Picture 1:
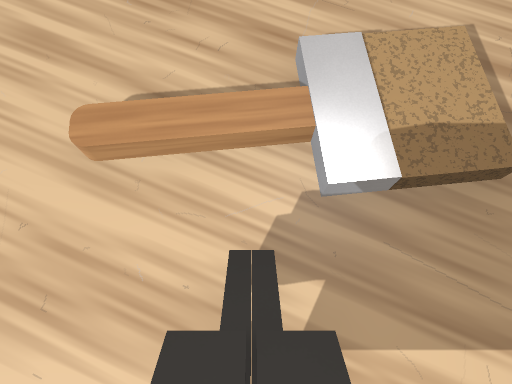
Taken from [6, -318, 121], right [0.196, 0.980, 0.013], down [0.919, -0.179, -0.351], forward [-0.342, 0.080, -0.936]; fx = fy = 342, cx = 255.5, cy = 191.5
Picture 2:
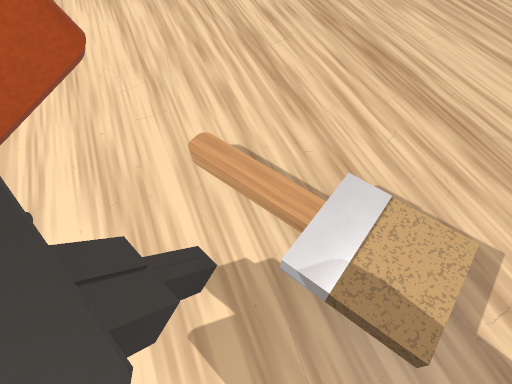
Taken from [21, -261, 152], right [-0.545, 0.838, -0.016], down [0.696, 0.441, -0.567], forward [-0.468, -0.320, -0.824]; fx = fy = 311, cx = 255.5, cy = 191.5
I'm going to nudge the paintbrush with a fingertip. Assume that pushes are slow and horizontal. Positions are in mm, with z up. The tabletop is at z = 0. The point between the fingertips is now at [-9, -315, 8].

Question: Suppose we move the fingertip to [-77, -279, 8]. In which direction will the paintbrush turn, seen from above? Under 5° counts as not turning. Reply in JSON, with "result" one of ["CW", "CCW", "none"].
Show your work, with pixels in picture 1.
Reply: The push goes from [251, 271] to [306, 85].
In picture 1, it goes mostly up.
The center of mass is at [333, 111].
The push's line passes left of the center of mass.
Pushing up, left of the center of mass, turns it clockwise.
Answer: {"result": "CW"}

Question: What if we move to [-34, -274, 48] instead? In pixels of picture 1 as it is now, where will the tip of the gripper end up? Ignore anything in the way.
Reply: [392, 118]
